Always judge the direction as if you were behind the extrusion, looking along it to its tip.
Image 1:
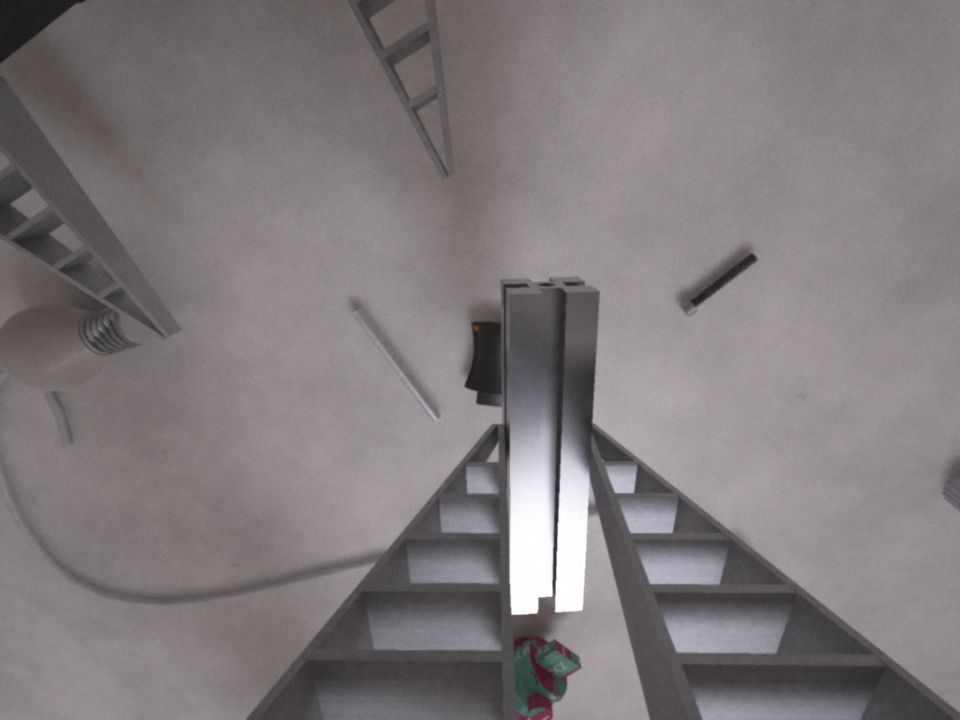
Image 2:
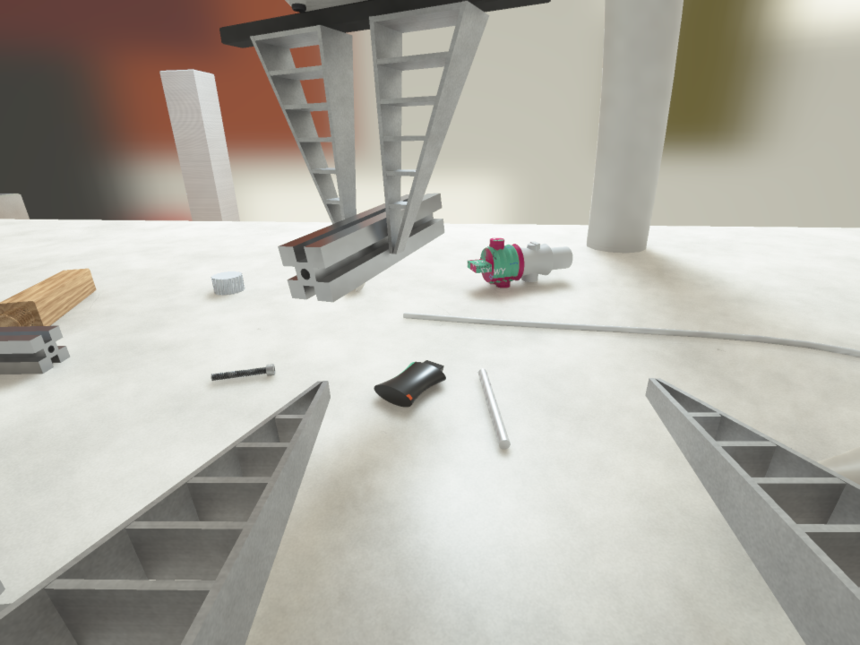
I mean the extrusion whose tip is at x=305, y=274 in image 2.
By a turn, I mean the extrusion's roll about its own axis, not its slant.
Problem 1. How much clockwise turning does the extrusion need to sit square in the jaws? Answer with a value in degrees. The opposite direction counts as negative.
-5
